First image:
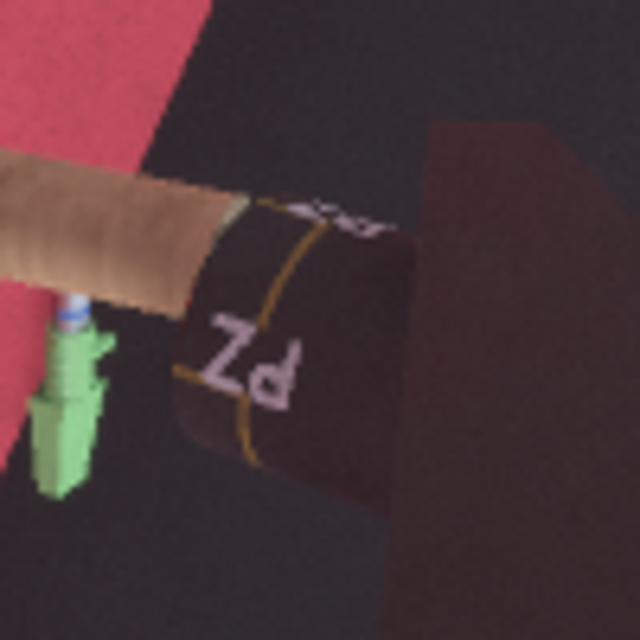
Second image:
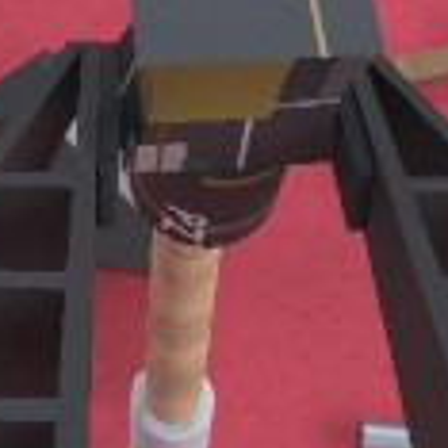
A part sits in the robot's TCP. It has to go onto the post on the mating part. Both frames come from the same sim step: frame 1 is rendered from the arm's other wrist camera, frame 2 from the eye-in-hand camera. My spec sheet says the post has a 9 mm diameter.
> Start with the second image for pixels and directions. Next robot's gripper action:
Tilt the part's back end 4° to the left and 8° away from the viewer, pivoting on its leading end. Move the part 1.2 mm to the left and 5.6 mm away from the viewer. Then guide it straight on.
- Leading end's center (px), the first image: [240, 317]
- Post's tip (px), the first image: [231, 260]
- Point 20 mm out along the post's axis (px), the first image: [513, 320]
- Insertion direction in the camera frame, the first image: [-0.93, -0.17, 0.33]
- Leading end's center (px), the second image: [202, 176]
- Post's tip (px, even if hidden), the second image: [195, 150]
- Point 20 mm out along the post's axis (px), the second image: [204, 46]
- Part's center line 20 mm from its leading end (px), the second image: [223, 94]
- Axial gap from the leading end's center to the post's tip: 3.1 mm
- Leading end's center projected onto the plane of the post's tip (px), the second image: [201, 191]
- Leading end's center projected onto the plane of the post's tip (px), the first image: [197, 307]
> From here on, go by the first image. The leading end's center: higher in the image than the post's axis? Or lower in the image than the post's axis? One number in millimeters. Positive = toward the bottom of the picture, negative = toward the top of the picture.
3.5
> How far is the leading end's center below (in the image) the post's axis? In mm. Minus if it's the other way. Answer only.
3.5
